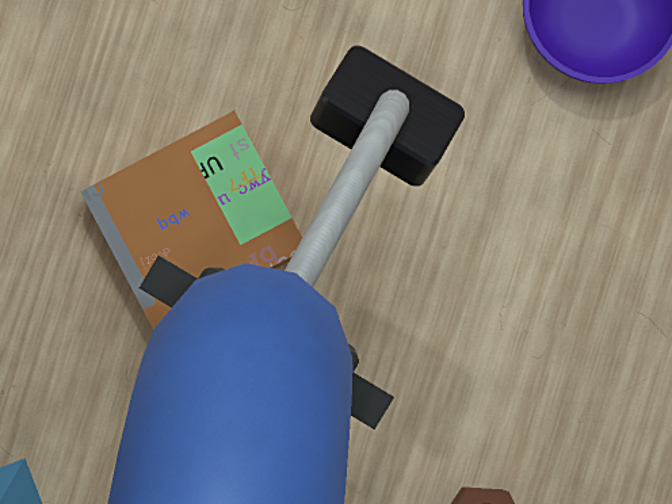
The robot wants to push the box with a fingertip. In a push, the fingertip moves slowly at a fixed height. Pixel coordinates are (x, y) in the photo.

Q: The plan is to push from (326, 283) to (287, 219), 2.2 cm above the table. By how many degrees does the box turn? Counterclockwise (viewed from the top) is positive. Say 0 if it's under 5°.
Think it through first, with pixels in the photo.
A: In the photo, it goes mostly up.
The center of mass is at (194, 222).
The push's line passes right of the center of mass.
Pushing up, right of the center of mass, turns it counterclockwise.
Answer: 16
